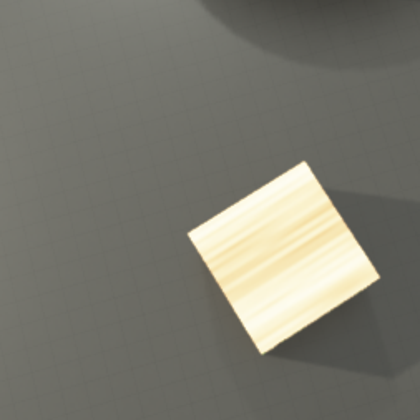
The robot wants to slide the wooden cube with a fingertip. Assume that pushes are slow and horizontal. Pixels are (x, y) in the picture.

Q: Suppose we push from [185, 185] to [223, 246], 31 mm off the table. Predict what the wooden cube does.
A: It slides, and turns counterclockwise by about 15° (seen from above).
